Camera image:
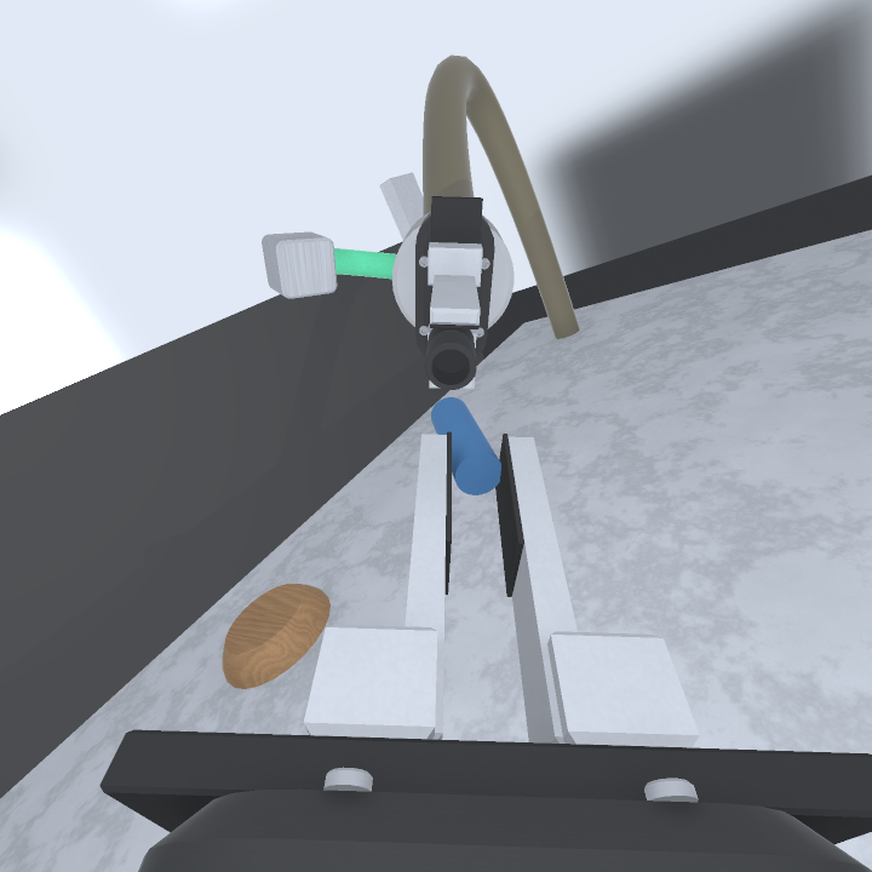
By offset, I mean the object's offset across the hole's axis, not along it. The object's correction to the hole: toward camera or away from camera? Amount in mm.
Toward camera, 4.0 mm.

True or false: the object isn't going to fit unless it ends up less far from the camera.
True

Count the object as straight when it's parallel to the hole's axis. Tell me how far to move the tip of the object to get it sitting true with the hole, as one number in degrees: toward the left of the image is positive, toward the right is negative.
-12°

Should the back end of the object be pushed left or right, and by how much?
Left, 12°

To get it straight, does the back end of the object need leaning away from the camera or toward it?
Away from the camera

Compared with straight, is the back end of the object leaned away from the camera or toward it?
Toward the camera
